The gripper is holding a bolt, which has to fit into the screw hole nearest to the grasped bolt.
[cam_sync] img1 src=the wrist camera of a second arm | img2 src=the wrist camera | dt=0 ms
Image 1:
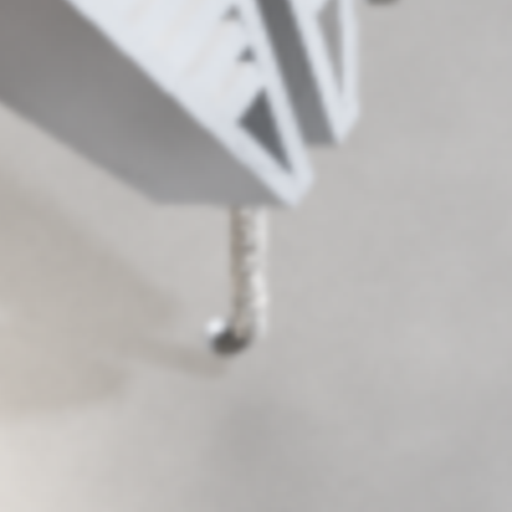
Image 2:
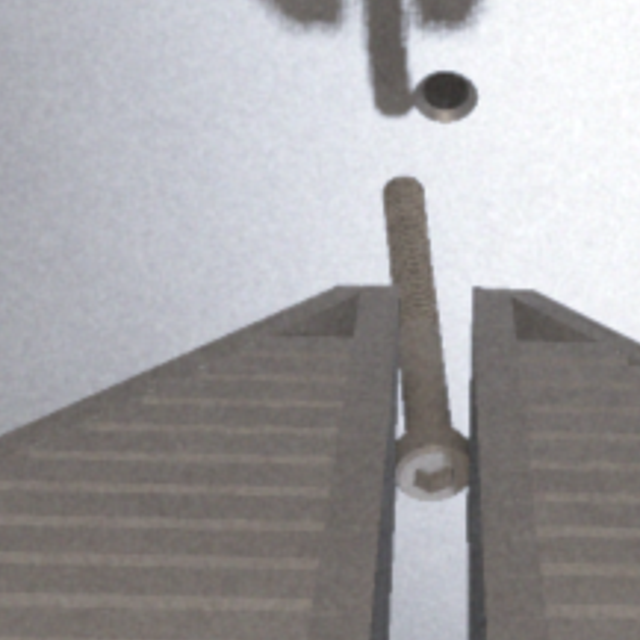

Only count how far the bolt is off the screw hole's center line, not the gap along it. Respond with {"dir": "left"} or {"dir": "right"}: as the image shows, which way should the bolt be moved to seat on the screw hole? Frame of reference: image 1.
{"dir": "left"}
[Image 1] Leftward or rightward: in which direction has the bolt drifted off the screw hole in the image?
Rightward
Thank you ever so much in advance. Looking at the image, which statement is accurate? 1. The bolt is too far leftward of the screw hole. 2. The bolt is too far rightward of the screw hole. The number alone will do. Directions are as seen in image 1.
2
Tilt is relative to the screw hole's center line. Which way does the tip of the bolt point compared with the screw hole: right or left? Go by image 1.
Left
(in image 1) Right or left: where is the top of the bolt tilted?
right
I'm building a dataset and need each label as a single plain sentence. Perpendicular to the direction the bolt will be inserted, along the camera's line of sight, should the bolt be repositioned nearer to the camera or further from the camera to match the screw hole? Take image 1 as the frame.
It should be repositioned further from the camera.
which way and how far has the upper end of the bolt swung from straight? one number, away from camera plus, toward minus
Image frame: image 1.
+5°
